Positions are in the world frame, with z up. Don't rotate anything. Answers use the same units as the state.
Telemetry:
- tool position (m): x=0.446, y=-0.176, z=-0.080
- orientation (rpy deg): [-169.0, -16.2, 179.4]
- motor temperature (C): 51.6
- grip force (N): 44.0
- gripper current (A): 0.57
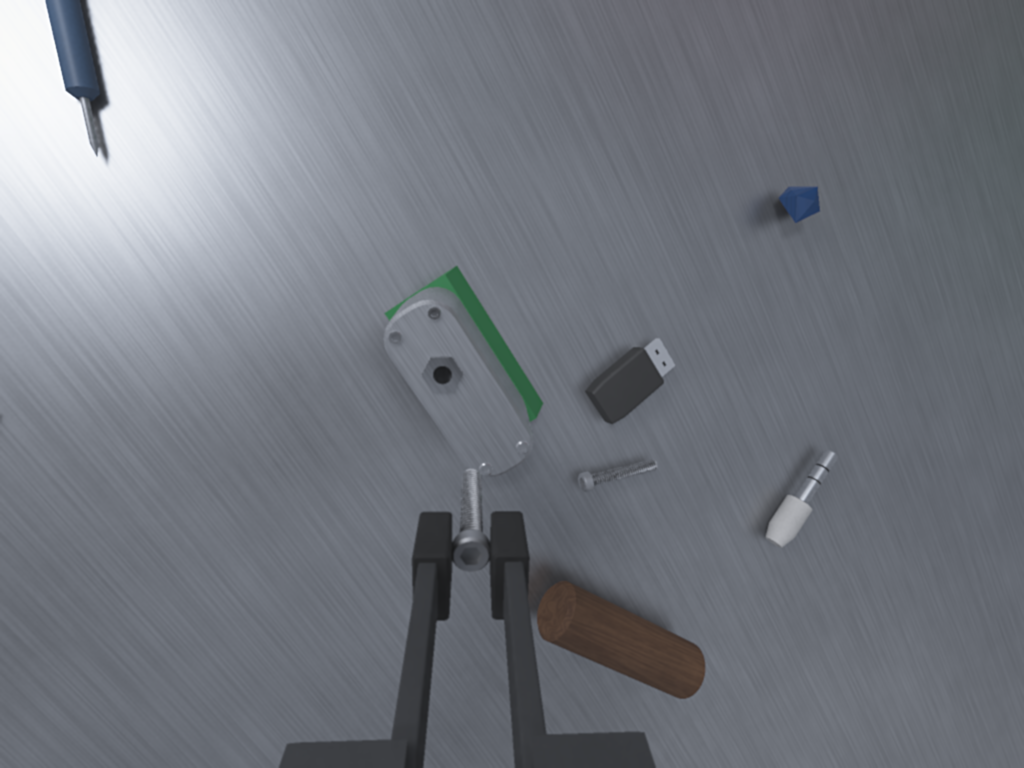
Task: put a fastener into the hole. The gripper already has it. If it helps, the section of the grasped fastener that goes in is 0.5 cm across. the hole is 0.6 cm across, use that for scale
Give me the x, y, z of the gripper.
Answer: x=0.446, y=-0.176, z=-0.080

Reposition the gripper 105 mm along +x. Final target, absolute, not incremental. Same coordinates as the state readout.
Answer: x=0.551, y=-0.176, z=-0.080
